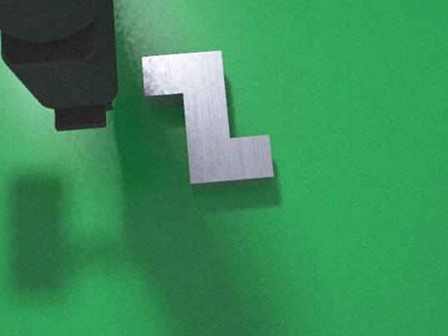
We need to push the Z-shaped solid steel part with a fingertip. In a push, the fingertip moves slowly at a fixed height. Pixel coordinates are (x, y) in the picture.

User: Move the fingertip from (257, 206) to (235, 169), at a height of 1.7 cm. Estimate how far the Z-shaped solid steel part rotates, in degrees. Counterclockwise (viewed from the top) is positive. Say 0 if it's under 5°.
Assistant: 0
